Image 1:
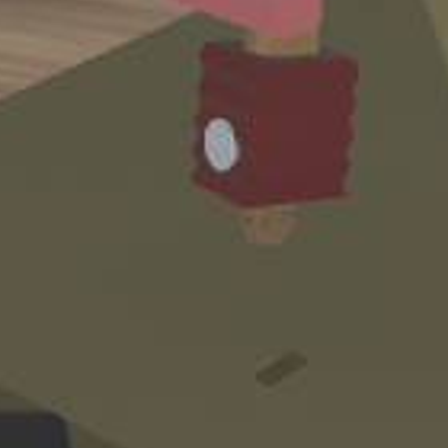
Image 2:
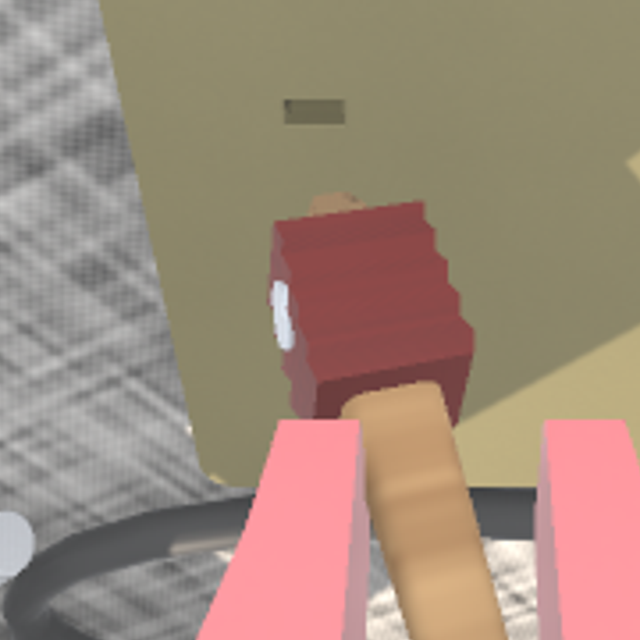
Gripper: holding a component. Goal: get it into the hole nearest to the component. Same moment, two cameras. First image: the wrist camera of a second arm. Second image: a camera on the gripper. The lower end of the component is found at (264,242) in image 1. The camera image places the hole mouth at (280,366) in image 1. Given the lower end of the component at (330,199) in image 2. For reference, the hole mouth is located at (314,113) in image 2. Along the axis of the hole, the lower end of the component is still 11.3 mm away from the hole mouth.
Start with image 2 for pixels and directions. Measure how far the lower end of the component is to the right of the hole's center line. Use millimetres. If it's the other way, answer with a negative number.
+2.1

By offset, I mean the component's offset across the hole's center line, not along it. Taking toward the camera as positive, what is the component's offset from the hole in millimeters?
2.4 mm

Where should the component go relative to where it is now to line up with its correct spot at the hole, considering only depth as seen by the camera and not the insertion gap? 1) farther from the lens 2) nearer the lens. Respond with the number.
1

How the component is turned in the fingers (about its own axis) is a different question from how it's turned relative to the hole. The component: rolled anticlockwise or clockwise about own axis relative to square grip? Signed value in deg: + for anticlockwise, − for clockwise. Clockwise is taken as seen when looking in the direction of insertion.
-8

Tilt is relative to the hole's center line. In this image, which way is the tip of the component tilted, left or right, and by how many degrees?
Left, 18 degrees

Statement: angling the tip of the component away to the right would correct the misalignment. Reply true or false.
true

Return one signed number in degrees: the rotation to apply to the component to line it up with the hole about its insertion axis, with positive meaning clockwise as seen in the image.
-8

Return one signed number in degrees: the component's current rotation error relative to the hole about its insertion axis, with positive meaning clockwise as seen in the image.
8
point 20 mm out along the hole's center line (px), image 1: (243,174)
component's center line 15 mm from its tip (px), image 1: (278,79)
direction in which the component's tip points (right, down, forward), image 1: [-0.15, 0.94, 0.31]
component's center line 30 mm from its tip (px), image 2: (449,603)
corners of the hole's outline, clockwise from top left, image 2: (283,101), (342,101), (344,126), (286,126)
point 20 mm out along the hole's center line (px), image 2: (286,313)
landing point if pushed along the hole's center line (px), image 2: (341,96)
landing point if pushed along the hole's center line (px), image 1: (284,347)

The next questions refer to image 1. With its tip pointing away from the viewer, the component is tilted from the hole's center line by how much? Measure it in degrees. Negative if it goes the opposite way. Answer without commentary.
-10
